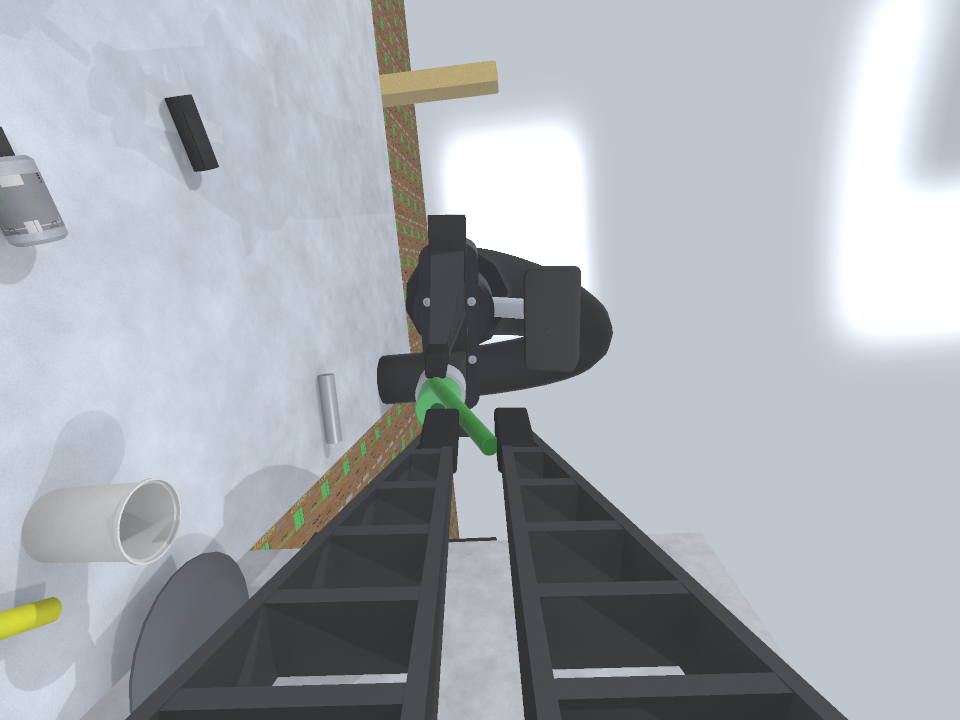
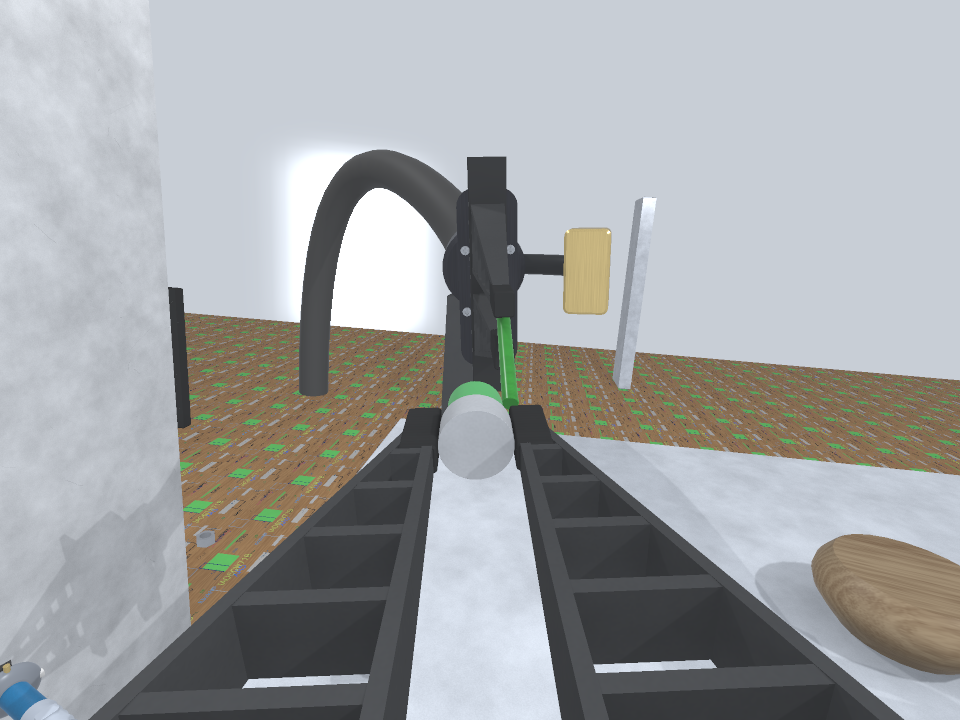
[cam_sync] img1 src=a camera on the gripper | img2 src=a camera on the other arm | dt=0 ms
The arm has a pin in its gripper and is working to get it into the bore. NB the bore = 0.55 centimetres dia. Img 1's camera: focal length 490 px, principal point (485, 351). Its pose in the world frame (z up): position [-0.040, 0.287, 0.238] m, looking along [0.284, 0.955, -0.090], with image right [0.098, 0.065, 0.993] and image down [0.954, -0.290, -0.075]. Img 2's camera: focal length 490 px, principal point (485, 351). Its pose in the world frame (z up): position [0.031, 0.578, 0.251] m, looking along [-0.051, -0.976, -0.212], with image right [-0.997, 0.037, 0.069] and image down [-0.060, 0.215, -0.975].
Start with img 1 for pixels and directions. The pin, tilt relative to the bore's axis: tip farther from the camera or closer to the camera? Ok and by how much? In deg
farther, 5°
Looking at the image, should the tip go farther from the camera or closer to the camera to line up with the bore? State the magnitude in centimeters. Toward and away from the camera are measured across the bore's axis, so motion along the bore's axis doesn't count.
farther, 1.01 cm
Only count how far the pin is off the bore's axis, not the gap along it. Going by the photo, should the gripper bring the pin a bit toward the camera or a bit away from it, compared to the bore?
A bit away from the camera, 10.1 mm.
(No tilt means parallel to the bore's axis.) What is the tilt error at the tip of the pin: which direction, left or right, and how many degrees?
Left, 19°
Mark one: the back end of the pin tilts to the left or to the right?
right
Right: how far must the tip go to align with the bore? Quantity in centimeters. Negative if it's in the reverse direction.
0.25
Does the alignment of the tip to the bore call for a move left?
no
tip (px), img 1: (435, 383)
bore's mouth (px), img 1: (437, 410)
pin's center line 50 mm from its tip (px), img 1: (489, 445)
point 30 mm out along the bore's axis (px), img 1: (430, 451)
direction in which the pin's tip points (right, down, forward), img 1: [-0.36, -0.24, 0.90]
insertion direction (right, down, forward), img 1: [-0.02, -0.28, 0.96]
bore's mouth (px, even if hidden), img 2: (475, 406)
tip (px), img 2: (510, 403)
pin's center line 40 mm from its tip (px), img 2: (504, 327)
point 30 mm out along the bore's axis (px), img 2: (474, 371)
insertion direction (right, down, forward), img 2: [0.03, 0.30, -0.95]
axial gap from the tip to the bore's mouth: 0.15 cm
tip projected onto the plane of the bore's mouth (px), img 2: (510, 406)
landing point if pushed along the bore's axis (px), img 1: (435, 382)
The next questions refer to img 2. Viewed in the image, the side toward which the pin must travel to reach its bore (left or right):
Left
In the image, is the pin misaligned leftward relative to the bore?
No
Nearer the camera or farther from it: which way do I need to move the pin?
Nearer the camera.
